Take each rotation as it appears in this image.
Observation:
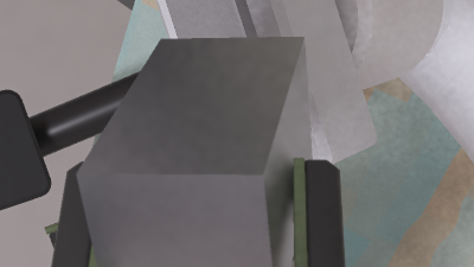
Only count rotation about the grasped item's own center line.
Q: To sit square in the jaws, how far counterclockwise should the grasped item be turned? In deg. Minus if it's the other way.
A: -4
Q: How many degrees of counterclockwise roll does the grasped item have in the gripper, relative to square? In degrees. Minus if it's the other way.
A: 4
